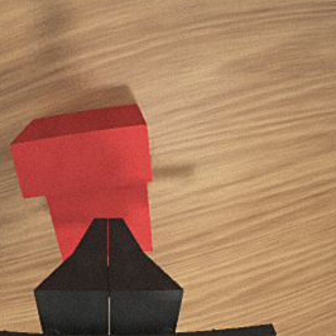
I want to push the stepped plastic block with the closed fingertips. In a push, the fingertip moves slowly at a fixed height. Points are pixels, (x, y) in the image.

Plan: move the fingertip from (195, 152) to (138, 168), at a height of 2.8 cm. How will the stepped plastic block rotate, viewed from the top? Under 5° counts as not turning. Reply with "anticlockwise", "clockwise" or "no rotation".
no rotation

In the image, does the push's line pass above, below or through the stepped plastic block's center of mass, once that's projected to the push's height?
Through it

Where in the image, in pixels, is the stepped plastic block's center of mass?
(91, 172)

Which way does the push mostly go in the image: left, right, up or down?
left
